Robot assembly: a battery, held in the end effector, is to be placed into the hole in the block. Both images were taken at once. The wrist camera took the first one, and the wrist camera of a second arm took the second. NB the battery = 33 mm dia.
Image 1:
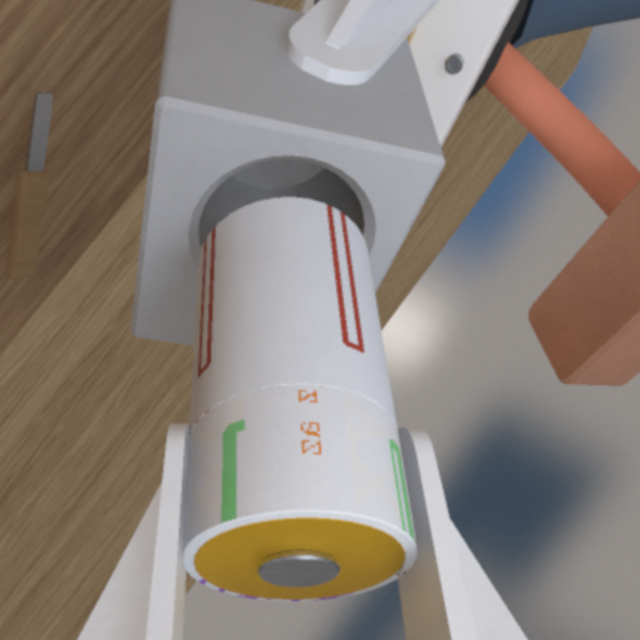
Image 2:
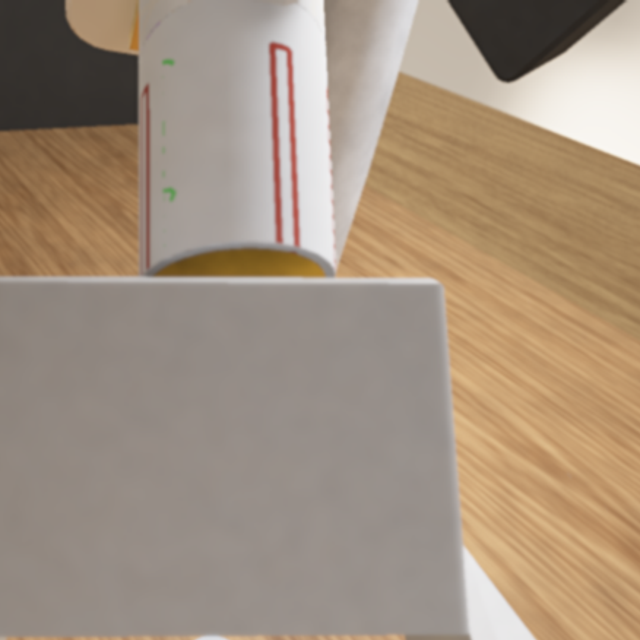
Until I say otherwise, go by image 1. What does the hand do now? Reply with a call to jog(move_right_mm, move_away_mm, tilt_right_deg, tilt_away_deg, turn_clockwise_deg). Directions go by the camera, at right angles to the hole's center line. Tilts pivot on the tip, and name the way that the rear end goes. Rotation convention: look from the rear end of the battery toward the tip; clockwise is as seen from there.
jog(0.0, 0.0, 0, 0, 0)
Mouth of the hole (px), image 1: (281, 241)
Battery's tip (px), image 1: (282, 268)
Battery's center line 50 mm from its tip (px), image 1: (294, 495)
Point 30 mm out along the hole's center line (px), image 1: (287, 354)
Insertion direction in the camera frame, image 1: [0.00, -0.83, 0.56]
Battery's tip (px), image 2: (235, 288)
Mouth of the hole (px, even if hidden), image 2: (236, 334)
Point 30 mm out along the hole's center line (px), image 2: (232, 169)
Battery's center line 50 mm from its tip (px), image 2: (228, 26)
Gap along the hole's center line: 8.1 mm
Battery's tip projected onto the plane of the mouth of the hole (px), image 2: (236, 334)
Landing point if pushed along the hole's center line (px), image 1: (281, 241)
